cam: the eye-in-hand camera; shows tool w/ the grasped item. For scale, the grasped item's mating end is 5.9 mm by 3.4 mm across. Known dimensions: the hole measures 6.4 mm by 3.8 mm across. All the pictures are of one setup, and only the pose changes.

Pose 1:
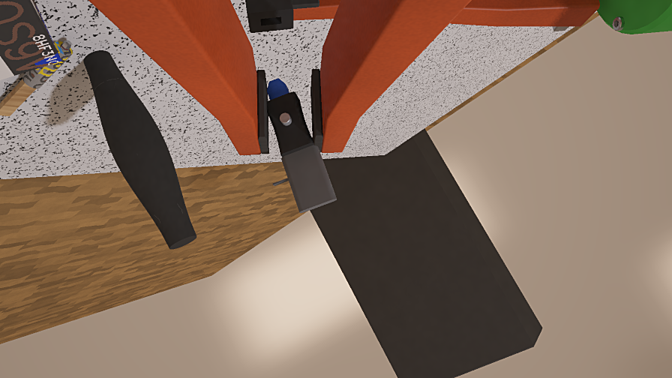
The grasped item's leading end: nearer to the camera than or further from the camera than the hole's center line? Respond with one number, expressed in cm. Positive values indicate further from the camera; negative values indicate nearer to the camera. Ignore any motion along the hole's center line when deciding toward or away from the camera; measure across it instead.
0.01

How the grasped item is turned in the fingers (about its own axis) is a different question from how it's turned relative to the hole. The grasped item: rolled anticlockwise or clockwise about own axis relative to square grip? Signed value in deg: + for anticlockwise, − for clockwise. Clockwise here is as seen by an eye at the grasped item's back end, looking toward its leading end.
12

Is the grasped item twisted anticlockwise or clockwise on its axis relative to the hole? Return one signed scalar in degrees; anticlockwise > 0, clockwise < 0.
12

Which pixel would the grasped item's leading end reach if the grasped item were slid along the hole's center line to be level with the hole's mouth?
(266, 22)

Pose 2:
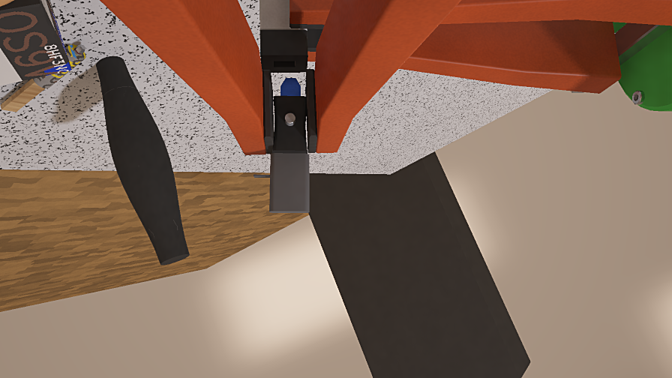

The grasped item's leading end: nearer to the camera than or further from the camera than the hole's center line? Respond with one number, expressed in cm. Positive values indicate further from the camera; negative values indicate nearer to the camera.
0.01

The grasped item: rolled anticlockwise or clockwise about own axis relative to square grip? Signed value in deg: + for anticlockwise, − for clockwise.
0

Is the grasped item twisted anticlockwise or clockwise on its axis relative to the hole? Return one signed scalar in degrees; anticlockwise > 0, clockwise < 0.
1

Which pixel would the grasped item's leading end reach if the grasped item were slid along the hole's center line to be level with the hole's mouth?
(290, 64)
